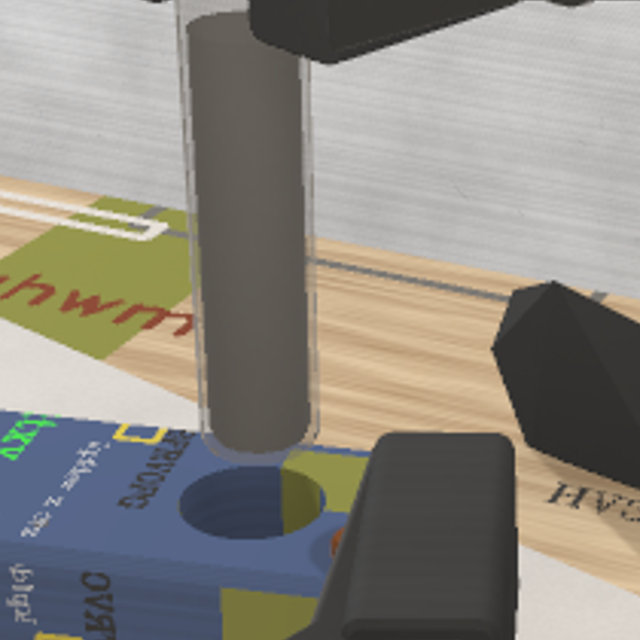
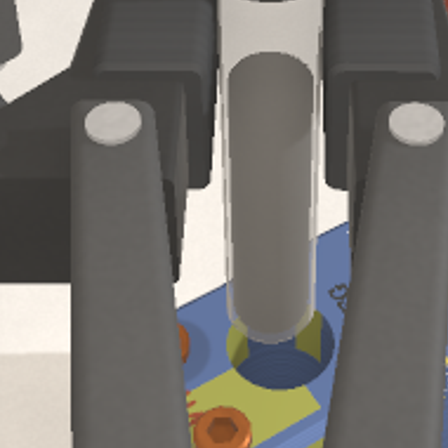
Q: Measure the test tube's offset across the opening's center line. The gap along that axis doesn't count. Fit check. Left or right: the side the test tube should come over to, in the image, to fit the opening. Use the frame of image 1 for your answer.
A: Left

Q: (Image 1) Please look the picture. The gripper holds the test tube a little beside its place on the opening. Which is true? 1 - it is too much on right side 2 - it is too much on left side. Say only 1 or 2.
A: 1

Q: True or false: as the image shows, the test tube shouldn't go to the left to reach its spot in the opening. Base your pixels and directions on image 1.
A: False

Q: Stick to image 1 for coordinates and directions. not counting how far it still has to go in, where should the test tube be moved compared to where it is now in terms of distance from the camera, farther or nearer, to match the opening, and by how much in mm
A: farther, 0.7 mm
